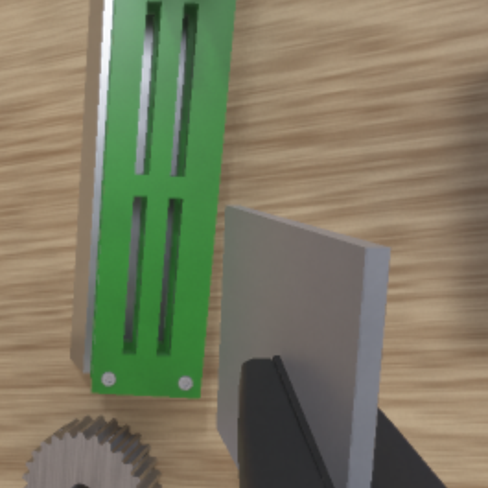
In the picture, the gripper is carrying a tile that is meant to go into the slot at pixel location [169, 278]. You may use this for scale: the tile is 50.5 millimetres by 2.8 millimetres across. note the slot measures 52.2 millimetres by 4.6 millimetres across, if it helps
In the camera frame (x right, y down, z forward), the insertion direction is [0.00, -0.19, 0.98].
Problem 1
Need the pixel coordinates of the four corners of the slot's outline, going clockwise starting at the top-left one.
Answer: x=168, y=197, x=183, y=198, x=170, y=356, x=156, y=355
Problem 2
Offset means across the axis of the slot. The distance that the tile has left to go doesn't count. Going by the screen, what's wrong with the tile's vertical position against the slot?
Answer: It's high
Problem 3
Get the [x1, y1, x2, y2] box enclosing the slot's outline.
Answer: [156, 197, 183, 356]
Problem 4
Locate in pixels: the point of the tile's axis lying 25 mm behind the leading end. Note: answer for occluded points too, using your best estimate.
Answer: x=253, y=347
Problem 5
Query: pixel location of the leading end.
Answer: x=226, y=319
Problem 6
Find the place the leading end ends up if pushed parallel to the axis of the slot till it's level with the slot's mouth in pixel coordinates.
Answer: x=178, y=268
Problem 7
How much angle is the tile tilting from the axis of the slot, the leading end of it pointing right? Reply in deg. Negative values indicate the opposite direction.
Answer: 0.0
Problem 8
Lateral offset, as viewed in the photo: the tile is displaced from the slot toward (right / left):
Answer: Right
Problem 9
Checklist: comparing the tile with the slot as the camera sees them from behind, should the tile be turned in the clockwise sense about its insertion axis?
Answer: Yes
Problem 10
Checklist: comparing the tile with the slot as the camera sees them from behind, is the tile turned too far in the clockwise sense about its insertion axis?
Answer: No
